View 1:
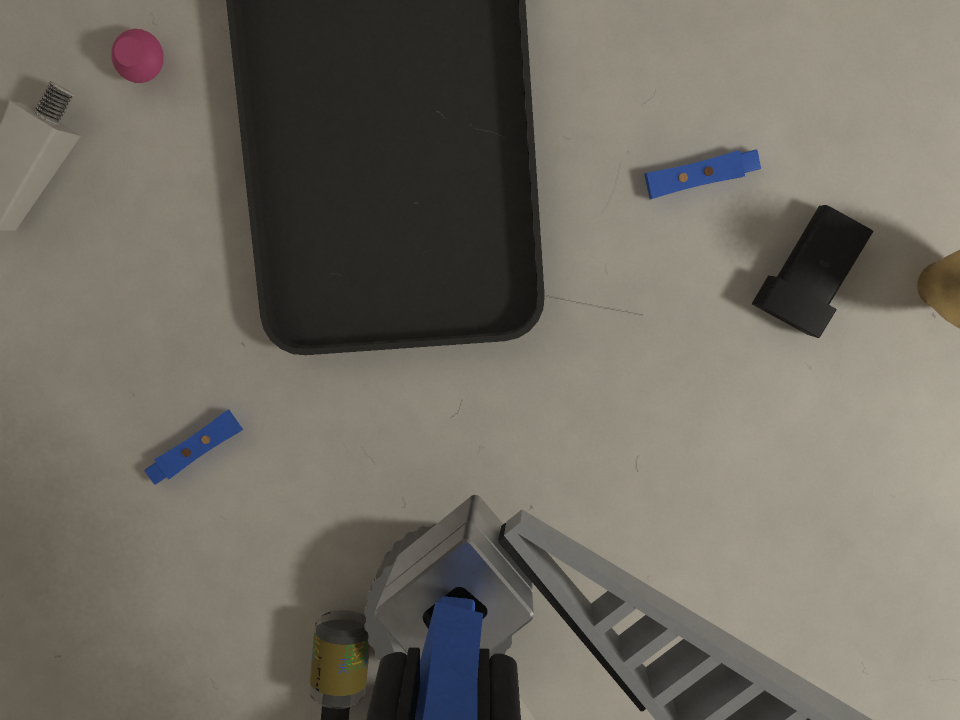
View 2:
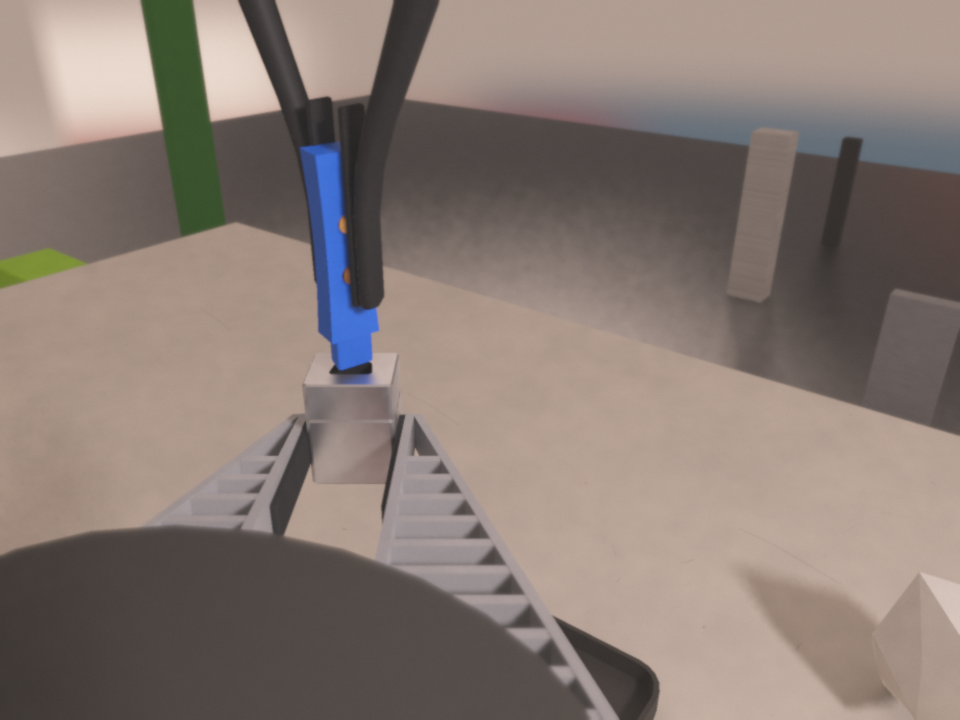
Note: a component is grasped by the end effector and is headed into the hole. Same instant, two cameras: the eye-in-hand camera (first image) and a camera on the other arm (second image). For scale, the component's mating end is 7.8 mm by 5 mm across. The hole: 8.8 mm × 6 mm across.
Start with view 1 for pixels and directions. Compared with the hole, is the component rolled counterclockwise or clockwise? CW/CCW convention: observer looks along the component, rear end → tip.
counterclockwise

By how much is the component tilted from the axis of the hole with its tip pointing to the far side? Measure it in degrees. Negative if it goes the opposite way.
-1.4

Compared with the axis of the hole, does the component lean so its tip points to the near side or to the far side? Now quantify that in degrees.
1.4 degrees to the near side

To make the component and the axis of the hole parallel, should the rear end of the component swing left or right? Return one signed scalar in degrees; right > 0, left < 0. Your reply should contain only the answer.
-2.8

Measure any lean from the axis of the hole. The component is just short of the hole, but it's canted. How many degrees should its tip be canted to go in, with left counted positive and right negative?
-2.8°

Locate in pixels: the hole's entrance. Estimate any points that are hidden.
(453, 615)

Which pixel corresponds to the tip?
(451, 620)

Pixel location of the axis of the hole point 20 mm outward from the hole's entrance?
(440, 684)

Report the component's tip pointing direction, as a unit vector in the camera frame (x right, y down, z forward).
[0.01, -0.16, 0.99]

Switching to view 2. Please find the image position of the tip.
(351, 360)

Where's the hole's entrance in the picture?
(352, 367)

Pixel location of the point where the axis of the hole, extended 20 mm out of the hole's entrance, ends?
(344, 275)

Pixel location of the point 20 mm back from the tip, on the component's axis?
(343, 269)

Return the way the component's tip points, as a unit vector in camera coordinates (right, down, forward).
[-0.01, 0.87, 0.49]

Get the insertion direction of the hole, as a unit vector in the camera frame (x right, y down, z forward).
[0.00, 0.90, 0.44]

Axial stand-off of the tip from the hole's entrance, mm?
1.6 mm

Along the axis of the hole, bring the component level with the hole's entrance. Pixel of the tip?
(351, 367)

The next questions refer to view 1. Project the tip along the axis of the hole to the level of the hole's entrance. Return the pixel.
(452, 616)
